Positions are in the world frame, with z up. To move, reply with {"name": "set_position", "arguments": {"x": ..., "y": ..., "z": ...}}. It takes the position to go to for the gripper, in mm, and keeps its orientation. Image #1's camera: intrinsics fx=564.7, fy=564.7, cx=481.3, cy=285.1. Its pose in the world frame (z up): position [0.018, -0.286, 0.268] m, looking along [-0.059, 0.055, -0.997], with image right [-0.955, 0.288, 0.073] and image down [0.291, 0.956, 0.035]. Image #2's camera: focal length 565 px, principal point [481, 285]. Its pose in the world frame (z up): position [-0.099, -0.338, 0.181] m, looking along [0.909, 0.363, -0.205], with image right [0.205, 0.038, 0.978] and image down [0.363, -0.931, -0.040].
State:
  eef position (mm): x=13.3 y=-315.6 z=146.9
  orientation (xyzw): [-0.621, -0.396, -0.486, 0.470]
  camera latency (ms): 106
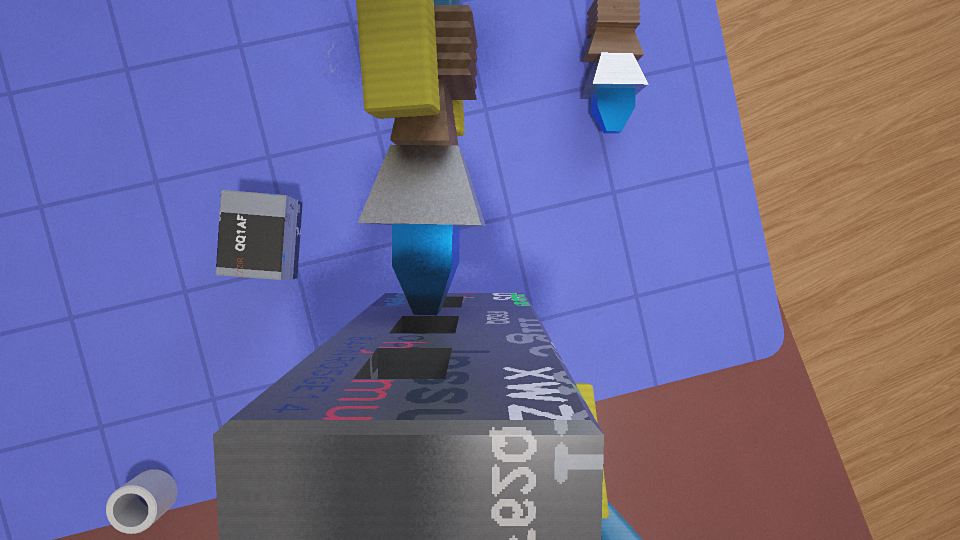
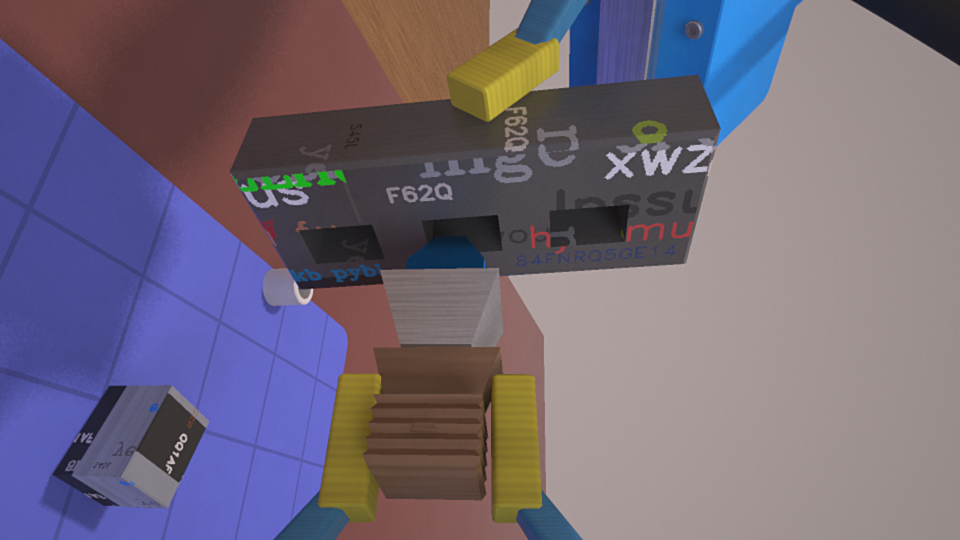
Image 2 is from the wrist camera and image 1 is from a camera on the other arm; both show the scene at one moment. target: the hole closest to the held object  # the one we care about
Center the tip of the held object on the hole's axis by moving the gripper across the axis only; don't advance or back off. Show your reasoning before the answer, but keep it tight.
Now at x=13.3 y=-315.6 z=146.9
Move by x=0.2 y=0.2 z=2.9
x: 13.3 + 0.2 = 13.5
y: -315.6 + 0.2 = -315.4
z: 146.9 + 2.9 = 149.8
=> {"name": "set_position", "arguments": {"x": 13.5, "y": -315.4, "z": 149.8}}
